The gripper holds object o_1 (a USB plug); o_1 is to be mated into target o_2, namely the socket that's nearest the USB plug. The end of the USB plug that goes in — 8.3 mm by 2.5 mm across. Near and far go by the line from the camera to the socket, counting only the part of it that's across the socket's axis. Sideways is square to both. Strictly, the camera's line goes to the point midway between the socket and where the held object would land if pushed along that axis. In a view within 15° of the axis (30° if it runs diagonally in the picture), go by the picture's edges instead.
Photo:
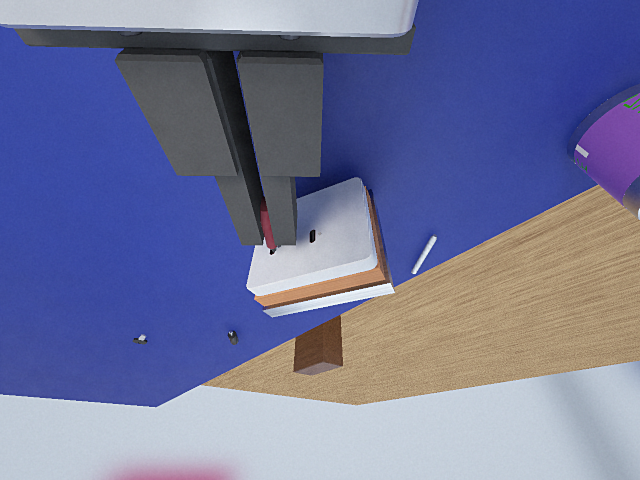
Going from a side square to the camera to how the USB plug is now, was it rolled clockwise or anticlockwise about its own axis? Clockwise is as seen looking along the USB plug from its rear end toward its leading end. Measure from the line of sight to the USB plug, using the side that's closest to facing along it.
Clockwise
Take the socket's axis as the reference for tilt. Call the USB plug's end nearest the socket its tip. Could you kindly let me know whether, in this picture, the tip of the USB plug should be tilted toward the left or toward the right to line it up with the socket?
The tip should be tilted toward the right.
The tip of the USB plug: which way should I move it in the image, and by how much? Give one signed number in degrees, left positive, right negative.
-18°
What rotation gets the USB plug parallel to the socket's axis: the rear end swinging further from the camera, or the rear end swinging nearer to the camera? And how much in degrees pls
20 deg further
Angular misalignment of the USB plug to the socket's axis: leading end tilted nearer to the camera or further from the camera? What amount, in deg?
20 deg further
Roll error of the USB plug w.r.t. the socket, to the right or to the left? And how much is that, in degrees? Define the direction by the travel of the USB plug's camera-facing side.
0 deg
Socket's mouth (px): [273, 248]
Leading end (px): [274, 246]
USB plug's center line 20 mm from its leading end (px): [269, 223]
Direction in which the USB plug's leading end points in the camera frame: [-0.02, 0.58, 0.81]
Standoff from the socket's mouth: 2 mm
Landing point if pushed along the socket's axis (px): [276, 247]
